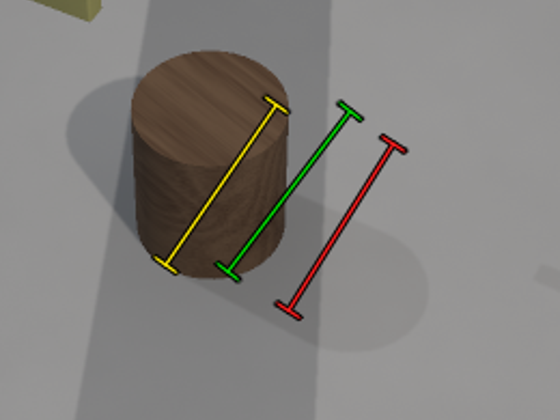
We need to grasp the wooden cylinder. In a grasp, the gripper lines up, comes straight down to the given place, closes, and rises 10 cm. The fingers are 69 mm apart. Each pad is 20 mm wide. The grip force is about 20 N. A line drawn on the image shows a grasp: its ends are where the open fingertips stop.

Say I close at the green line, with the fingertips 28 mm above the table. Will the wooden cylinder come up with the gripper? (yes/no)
no
